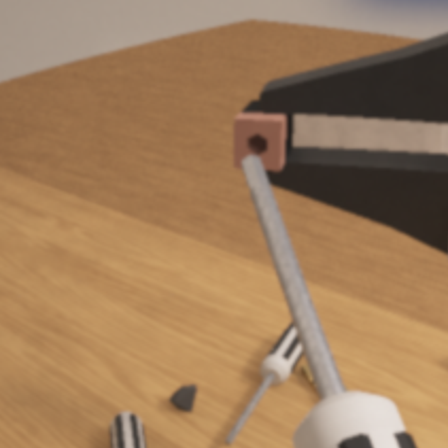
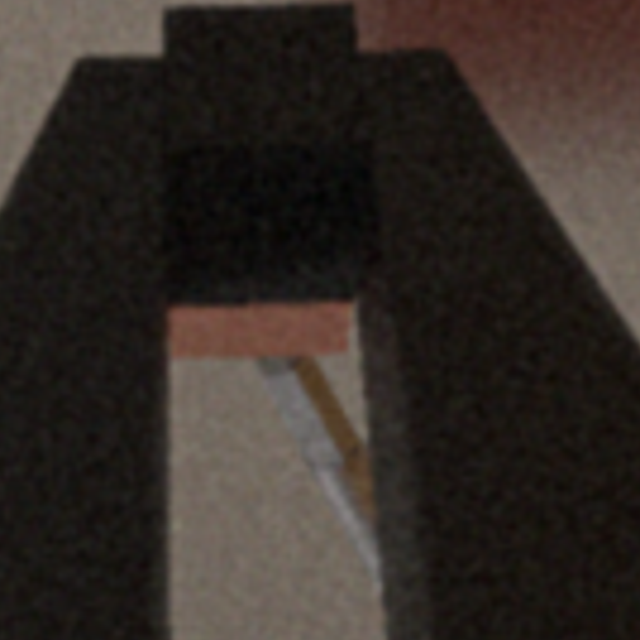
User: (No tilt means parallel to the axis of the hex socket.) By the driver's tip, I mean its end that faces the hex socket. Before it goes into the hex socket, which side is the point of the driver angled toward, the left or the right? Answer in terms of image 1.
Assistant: It's angled toward the left.

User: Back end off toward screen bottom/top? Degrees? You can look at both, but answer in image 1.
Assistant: Toward screen bottom, 25°

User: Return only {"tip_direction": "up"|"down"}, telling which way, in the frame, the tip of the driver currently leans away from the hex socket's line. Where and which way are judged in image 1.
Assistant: {"tip_direction": "up"}

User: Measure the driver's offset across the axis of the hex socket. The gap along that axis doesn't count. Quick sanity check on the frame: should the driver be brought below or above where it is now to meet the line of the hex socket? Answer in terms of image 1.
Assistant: Above

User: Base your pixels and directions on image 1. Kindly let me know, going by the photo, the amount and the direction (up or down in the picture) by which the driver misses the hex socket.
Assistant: Down, 2 mm

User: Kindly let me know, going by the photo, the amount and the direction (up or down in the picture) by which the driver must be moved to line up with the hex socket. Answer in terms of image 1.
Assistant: Up, 2 mm
